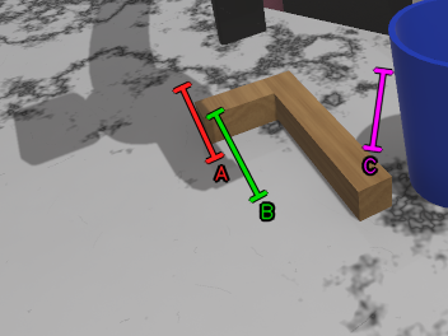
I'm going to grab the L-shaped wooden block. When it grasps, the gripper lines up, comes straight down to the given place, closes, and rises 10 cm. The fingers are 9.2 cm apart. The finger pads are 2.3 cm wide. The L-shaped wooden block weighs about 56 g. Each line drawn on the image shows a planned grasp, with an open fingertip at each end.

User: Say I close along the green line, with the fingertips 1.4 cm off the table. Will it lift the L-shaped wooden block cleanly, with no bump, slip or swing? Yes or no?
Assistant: No
